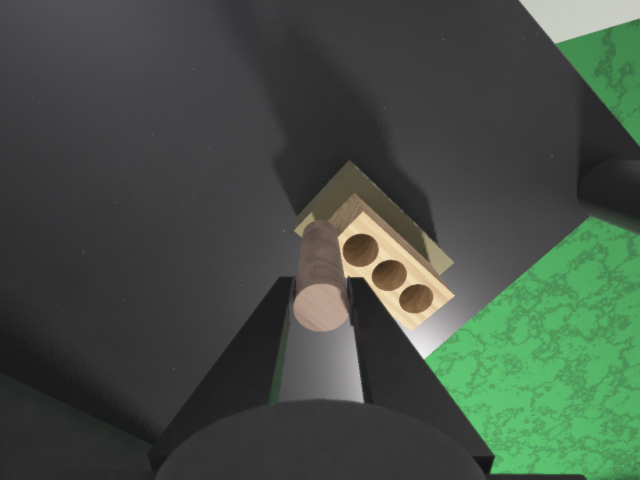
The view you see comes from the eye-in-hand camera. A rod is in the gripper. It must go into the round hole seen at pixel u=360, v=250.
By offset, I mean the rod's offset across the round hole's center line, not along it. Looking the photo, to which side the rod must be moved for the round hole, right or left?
Right

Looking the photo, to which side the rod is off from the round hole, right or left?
Left

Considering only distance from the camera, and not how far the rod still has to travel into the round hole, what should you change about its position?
Move it farther from the camera

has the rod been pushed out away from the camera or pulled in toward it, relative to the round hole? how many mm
pulled in toward the camera, 18 mm

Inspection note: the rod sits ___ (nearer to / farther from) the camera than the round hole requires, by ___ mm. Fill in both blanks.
Nearer to, 18 mm
